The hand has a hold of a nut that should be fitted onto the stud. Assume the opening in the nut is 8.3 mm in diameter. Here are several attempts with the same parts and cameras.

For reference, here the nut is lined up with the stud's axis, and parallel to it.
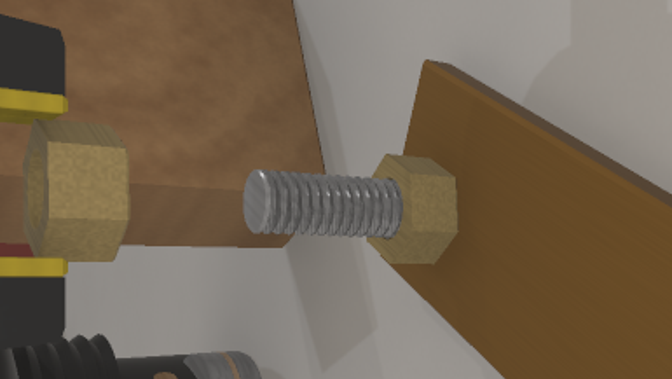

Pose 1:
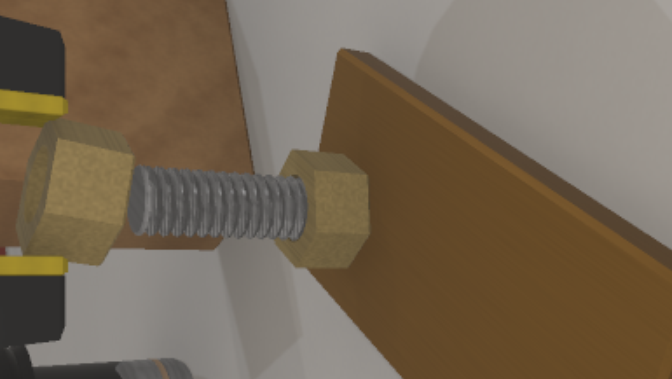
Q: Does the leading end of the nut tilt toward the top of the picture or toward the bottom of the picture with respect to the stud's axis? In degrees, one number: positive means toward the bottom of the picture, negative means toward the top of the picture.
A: 9
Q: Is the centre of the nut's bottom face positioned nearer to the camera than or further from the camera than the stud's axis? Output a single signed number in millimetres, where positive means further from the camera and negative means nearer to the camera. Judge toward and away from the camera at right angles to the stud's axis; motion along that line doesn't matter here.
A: 0.0
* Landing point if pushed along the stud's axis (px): (135, 200)
